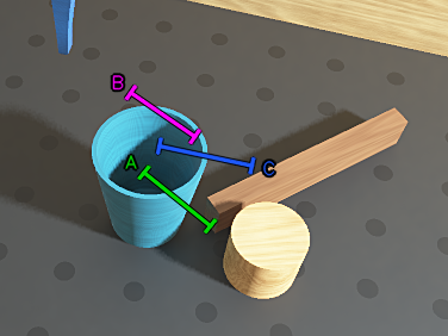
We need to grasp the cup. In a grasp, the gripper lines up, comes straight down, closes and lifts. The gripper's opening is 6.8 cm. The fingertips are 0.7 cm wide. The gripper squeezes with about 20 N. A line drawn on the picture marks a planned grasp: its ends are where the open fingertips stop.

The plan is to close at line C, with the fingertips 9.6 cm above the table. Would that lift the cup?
No
